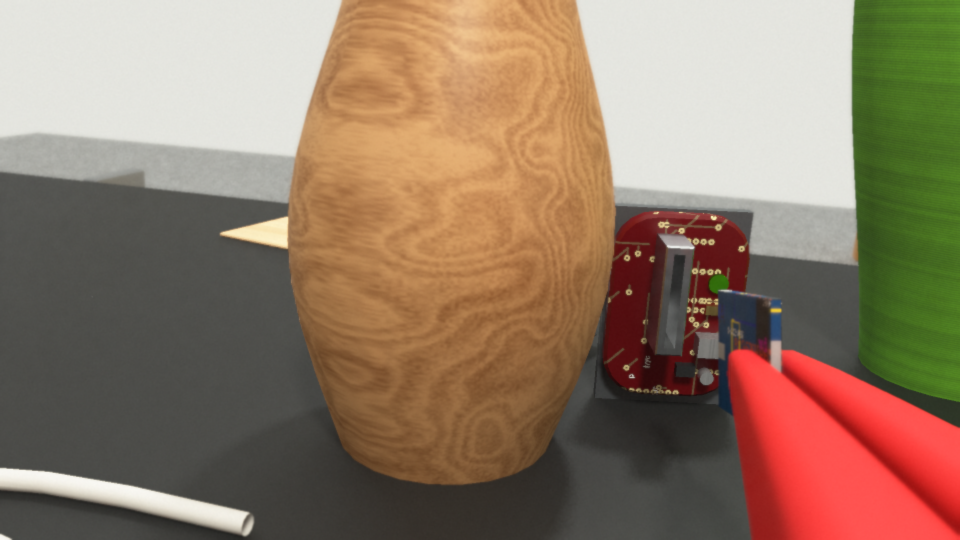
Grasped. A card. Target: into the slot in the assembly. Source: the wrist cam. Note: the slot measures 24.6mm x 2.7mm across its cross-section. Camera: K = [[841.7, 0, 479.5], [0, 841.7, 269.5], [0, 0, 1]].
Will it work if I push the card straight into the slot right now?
No. Swing the card's back end 14 deg down in the image, pivoting on its leading end. Turn it 3 deg clockwise, as seen from its back end. Shift the card 2.4 mm left and 2.3 mm down in the image. Then push it straight in.
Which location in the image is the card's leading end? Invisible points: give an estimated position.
(723, 348)
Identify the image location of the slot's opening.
(674, 302)
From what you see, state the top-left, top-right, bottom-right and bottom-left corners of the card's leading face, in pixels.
(717, 290), (728, 290), (728, 406), (718, 406)
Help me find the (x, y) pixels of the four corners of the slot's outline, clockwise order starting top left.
(674, 254), (685, 255), (674, 348), (663, 348)
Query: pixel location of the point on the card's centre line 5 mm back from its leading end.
(730, 351)
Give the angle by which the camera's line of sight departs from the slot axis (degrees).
21 deg
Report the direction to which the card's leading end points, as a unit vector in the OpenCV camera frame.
[0.01, -0.02, 1.00]
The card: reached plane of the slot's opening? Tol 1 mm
no
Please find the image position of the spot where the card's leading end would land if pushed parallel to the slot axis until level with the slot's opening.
(684, 293)
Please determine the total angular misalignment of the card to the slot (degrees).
14 deg
